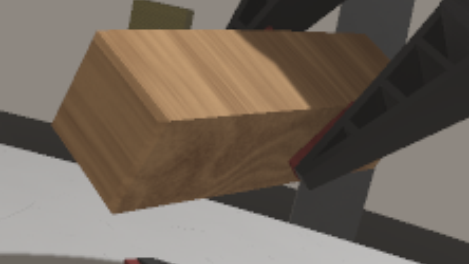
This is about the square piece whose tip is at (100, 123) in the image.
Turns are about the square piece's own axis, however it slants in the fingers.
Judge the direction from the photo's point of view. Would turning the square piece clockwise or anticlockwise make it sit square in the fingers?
anticlockwise
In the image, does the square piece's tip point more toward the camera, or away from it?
toward
